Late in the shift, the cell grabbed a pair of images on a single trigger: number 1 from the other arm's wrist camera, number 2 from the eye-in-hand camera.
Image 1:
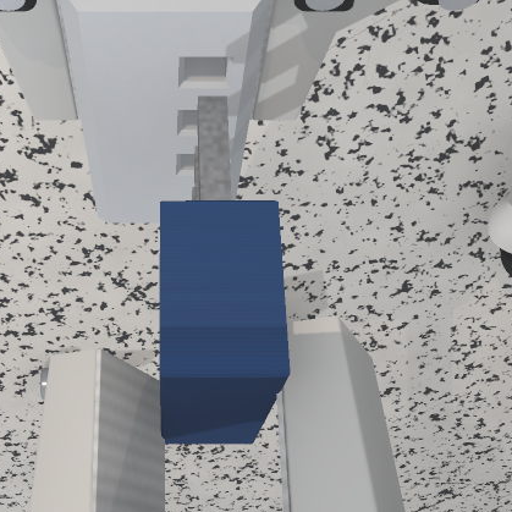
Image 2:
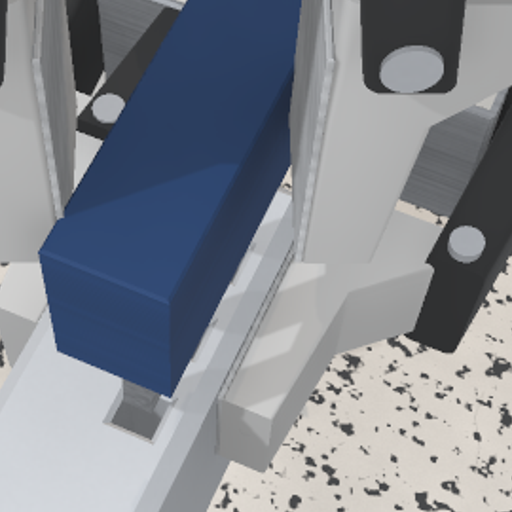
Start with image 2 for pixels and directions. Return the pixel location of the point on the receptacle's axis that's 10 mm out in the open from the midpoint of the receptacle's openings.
[181, 289]
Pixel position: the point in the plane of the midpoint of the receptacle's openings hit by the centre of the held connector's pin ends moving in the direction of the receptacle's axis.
[187, 332]
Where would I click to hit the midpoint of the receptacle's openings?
[181, 330]
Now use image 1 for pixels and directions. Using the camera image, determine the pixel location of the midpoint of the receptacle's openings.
[201, 123]
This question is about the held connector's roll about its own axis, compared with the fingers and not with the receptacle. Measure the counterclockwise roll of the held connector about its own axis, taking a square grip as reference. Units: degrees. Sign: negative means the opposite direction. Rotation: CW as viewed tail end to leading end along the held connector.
-24
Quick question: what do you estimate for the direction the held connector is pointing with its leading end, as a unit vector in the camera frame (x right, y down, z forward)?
[0.00, -0.90, 0.43]
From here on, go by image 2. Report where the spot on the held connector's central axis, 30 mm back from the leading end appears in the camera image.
[189, 163]
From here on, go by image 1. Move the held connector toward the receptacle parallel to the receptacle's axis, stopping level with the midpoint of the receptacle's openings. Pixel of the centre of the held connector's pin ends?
[206, 123]
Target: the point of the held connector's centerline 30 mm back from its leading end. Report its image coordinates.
[213, 363]
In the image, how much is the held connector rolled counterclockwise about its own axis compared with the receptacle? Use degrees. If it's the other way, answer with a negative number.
0
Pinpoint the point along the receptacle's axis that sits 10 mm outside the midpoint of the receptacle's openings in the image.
[203, 185]
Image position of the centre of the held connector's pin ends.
[207, 152]
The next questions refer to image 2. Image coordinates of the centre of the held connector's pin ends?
[187, 313]
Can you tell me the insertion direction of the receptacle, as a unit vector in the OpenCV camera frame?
[0.02, 0.40, 0.91]
